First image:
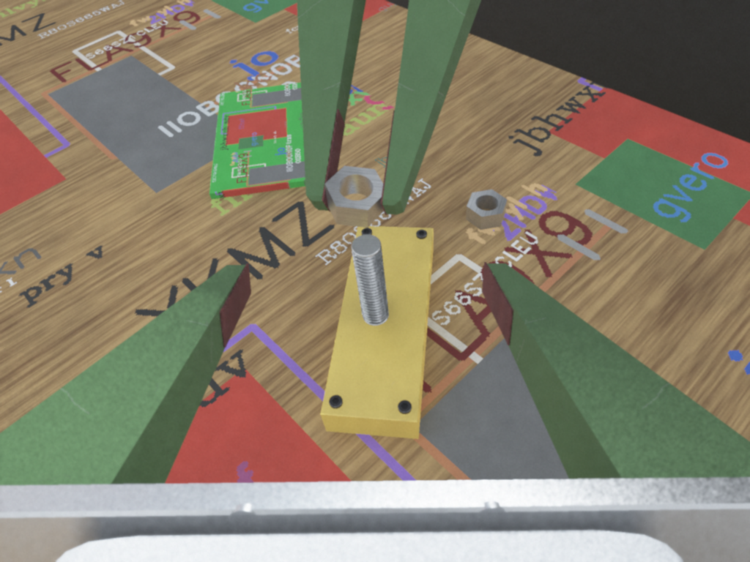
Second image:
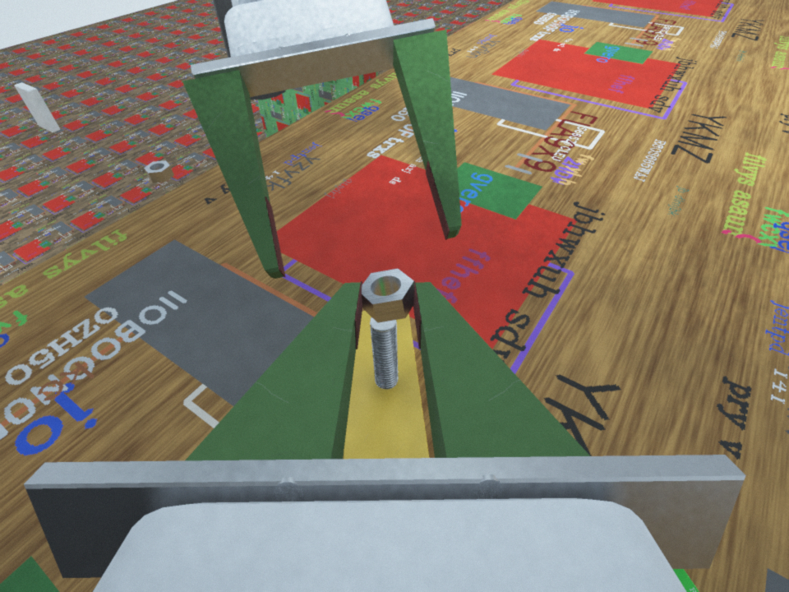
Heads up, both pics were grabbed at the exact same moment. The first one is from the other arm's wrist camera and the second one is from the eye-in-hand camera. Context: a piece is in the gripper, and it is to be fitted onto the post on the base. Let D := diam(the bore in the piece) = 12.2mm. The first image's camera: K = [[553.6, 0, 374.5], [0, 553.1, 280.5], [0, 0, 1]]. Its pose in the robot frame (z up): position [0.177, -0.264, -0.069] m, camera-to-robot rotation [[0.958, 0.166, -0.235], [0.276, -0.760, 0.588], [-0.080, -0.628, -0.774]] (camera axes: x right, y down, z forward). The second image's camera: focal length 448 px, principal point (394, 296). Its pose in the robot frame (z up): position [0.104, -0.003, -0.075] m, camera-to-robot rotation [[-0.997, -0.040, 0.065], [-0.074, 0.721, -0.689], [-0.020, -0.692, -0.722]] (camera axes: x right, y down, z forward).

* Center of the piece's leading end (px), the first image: (355, 206)
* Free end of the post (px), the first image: (366, 244)
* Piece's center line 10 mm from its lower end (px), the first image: (355, 187)
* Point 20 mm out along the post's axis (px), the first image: (360, 206)
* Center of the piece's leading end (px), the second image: (390, 304)
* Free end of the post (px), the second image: (383, 320)
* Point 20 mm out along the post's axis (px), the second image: (381, 288)
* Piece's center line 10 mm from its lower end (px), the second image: (385, 286)
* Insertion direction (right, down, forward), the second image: [0.02, 0.69, 0.72]
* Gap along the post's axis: 15.3 mm
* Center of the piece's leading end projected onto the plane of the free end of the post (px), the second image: (391, 328)
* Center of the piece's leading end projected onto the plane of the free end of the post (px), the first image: (360, 234)
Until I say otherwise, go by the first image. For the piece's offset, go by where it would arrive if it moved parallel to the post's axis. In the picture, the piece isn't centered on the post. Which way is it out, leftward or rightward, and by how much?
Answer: Leftward, 1.8 mm
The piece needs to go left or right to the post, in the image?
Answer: Right
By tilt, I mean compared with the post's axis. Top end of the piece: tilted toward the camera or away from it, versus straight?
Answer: Toward
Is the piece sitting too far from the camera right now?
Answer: Yes
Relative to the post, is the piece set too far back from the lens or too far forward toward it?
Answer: Too far back from the lens, 5.6 mm.
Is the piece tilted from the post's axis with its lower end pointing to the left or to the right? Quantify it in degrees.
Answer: 6 degrees left
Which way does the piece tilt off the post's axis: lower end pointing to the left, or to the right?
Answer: Left
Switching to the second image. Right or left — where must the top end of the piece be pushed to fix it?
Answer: It must be pushed to the right.
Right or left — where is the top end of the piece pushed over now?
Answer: It is pushed over to the left.
